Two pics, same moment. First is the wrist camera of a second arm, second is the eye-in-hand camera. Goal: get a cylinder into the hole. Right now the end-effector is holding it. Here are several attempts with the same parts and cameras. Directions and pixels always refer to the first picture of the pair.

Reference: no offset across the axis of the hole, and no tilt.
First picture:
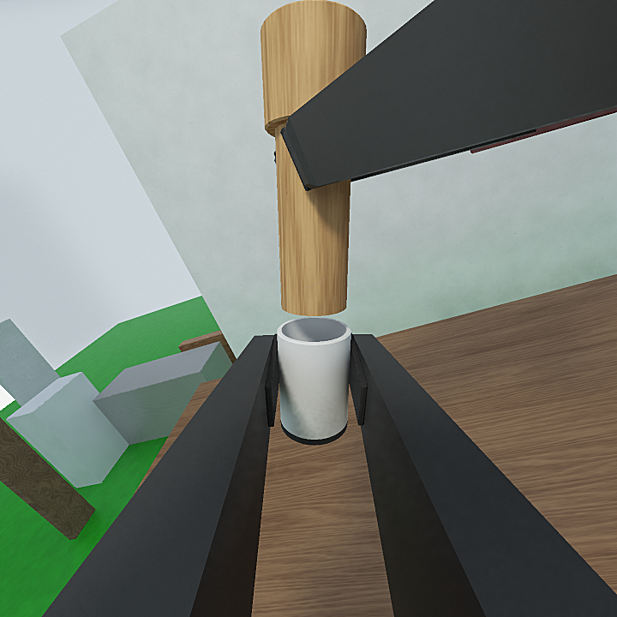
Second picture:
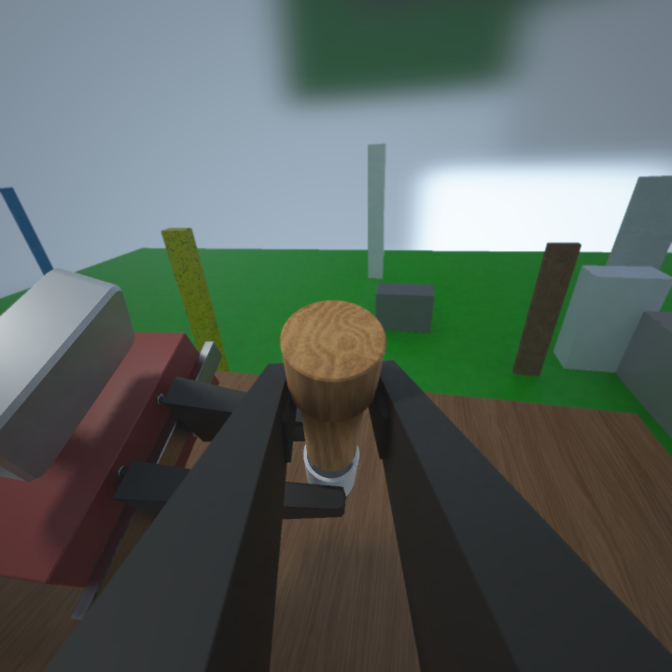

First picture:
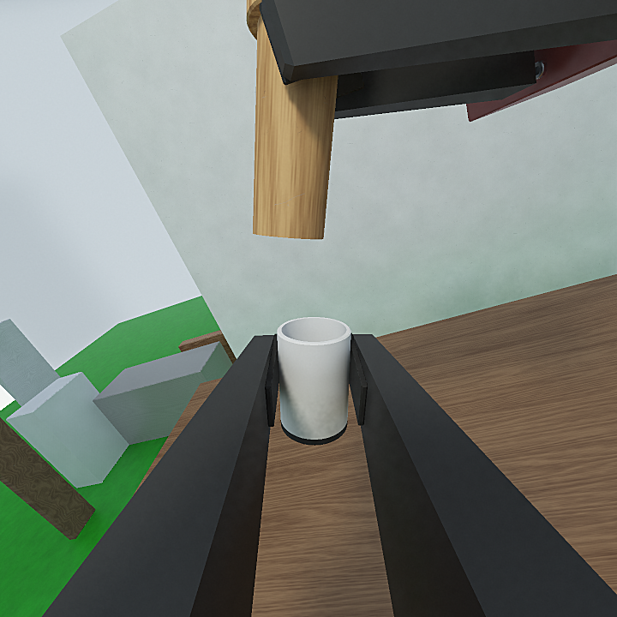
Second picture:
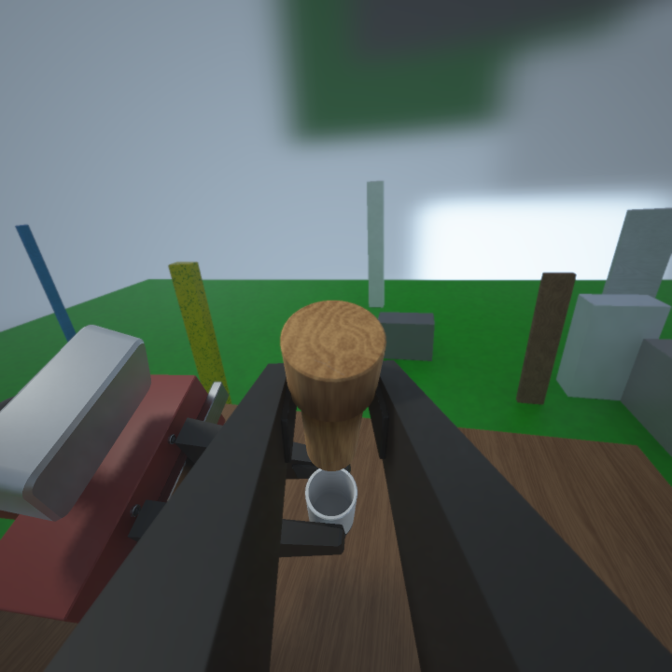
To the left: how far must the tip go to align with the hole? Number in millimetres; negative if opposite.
-7.3
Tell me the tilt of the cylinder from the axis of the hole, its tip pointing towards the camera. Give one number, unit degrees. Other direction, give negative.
1
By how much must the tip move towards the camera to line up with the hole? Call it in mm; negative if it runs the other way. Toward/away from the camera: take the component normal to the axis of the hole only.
-0.7
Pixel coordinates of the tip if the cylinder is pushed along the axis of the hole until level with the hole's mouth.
[291, 329]

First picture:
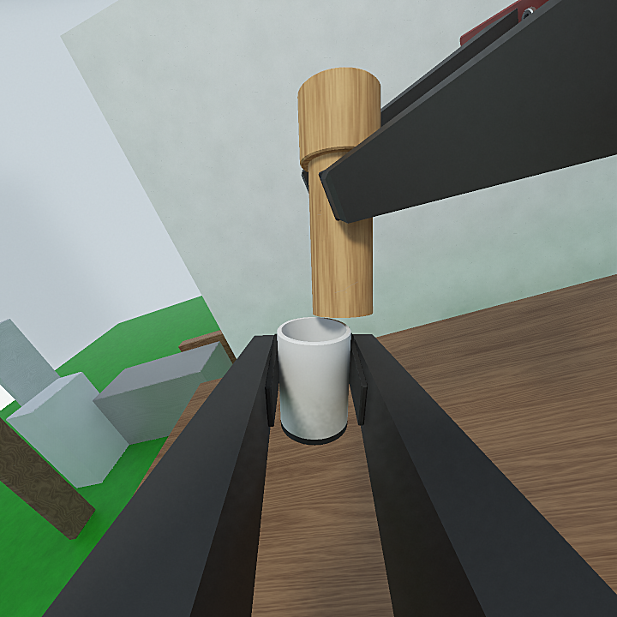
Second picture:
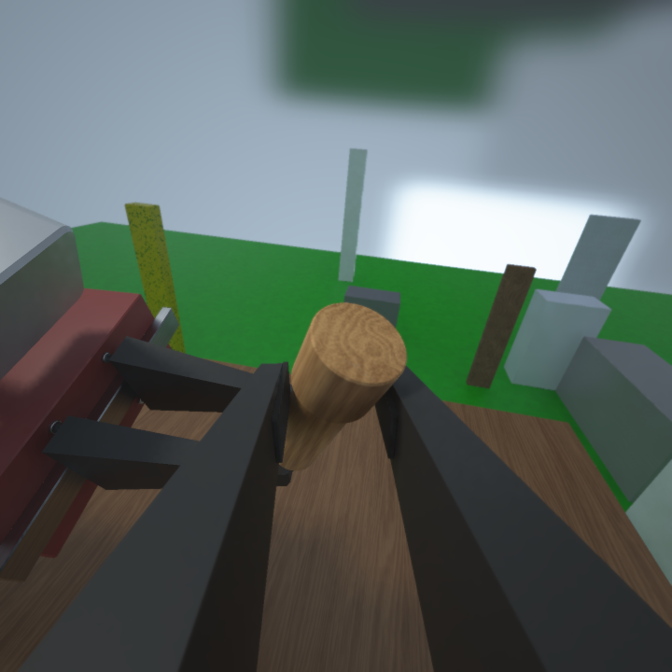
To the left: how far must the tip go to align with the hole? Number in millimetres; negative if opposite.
9.4
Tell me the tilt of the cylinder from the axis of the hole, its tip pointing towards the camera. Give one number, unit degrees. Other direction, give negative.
10
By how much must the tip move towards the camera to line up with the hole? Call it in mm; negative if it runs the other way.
8.0
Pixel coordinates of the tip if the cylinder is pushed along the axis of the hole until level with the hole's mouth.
[342, 320]

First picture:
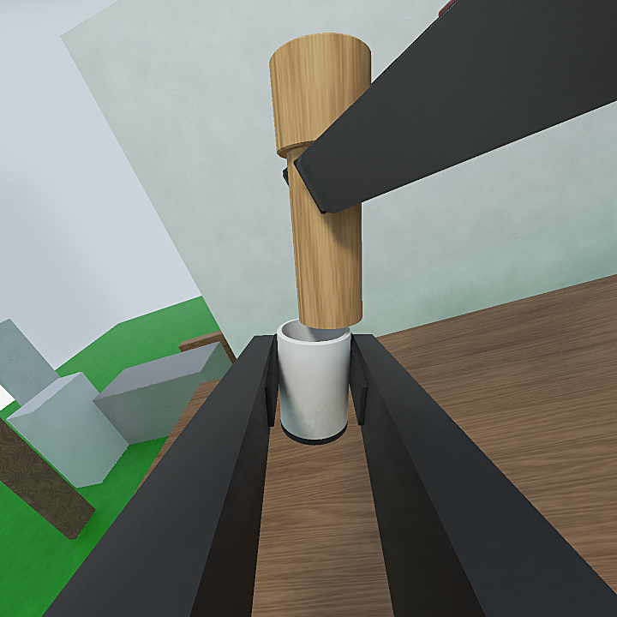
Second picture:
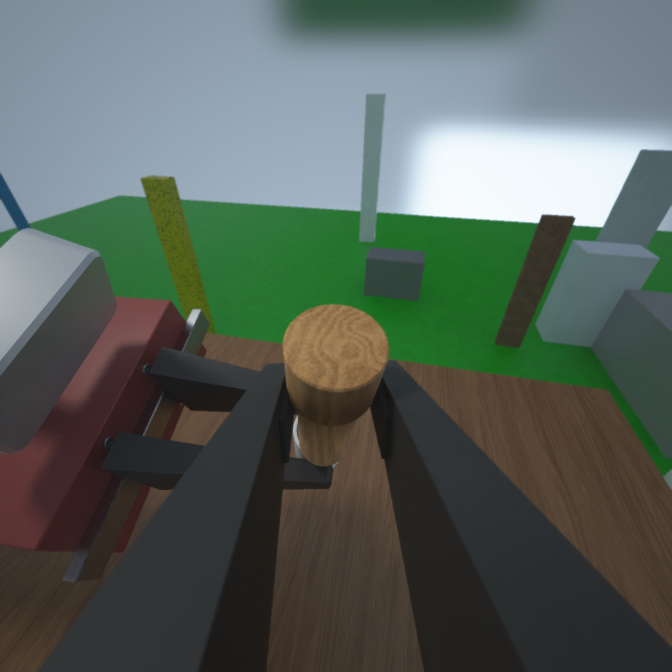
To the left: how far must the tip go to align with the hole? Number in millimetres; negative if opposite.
5.3
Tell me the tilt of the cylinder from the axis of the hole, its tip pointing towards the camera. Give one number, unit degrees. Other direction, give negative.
-1
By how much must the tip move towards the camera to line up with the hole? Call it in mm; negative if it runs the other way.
2.3
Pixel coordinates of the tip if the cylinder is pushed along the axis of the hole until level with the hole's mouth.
[330, 326]
